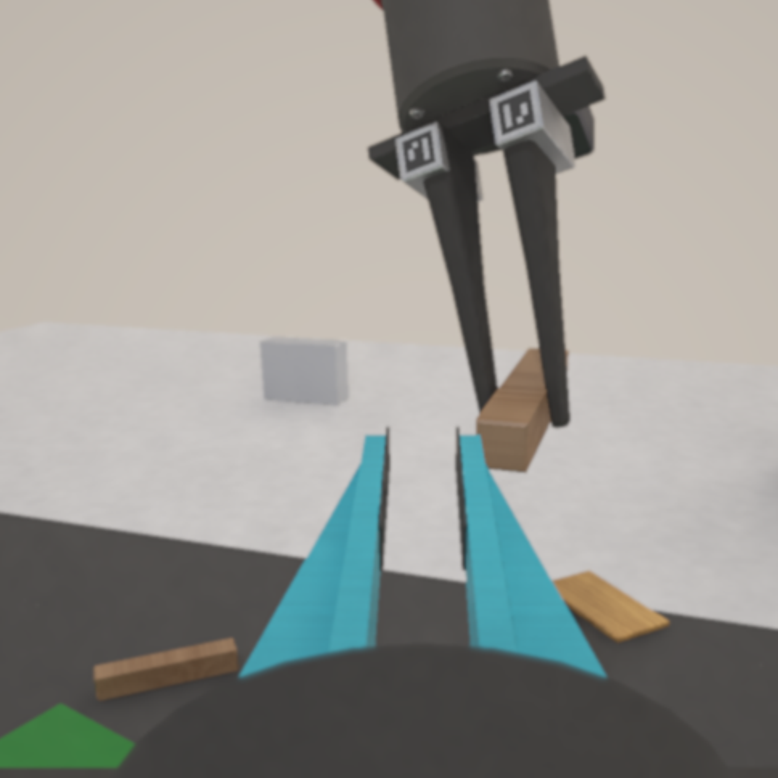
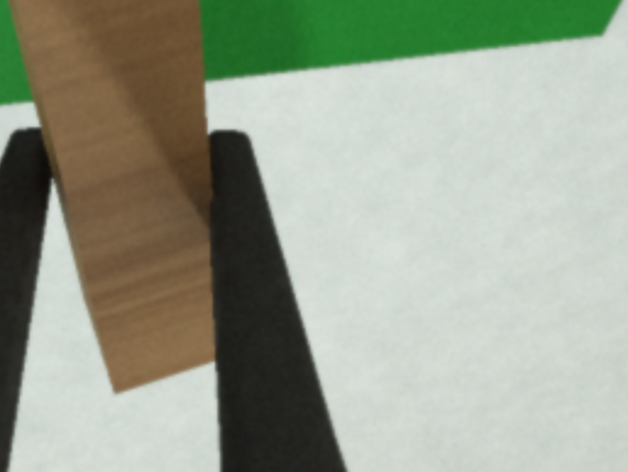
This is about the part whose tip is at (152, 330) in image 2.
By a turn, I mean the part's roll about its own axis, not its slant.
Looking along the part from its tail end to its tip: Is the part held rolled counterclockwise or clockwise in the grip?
counterclockwise
